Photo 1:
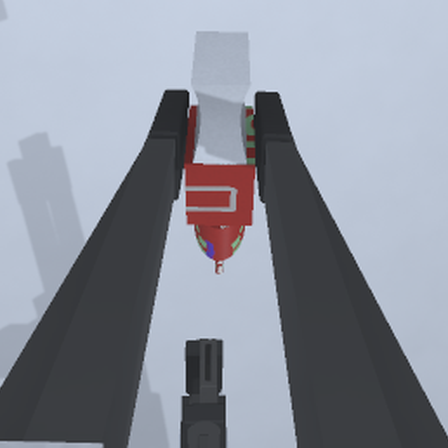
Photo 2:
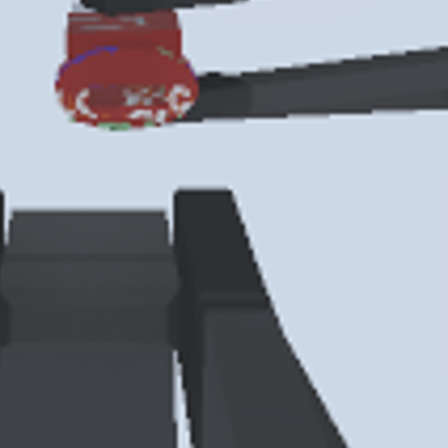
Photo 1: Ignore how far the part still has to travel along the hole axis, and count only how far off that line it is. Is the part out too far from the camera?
No
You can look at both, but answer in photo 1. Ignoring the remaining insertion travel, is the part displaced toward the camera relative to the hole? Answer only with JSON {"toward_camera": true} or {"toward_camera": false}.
{"toward_camera": true}
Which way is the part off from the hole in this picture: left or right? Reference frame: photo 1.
right
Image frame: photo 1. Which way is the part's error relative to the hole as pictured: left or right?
Right
